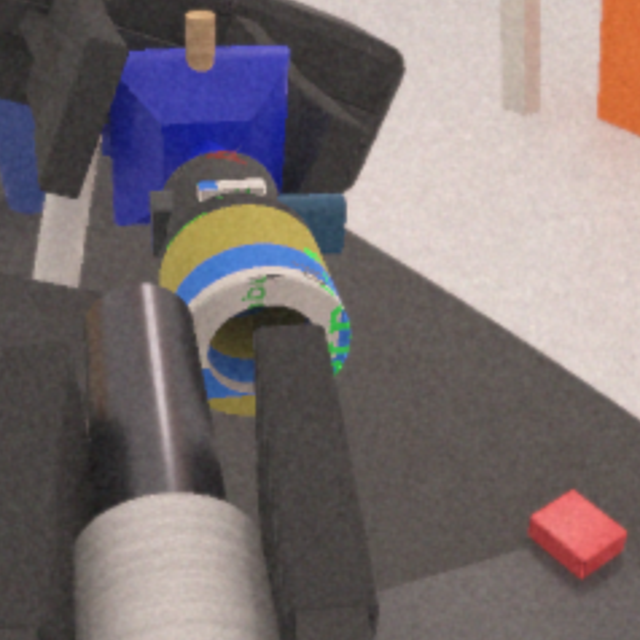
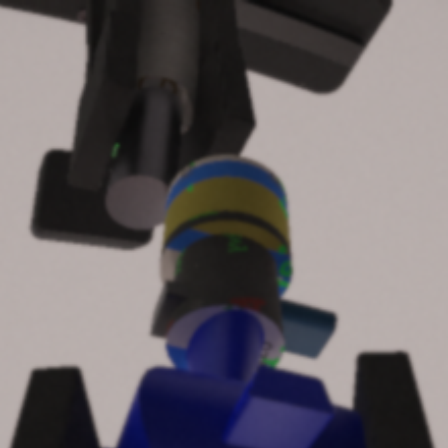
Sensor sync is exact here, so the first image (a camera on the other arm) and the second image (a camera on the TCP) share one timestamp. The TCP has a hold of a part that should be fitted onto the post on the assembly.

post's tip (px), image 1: (138,328)
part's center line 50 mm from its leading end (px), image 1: (205,160)
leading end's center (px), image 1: (263,350)
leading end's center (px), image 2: (227,203)
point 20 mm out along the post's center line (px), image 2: (130,277)
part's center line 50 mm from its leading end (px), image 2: (223,423)
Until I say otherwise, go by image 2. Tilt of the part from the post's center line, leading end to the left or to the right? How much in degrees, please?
right, 1°
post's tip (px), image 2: (140,203)
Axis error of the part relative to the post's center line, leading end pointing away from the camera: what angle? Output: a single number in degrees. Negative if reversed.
1
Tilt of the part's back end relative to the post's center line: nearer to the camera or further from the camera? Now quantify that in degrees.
nearer, 1°
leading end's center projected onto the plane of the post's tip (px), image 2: (227,201)
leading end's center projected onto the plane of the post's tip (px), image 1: (264,352)
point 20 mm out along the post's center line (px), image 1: (127,235)
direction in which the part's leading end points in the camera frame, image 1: [0.13, 0.72, -0.68]
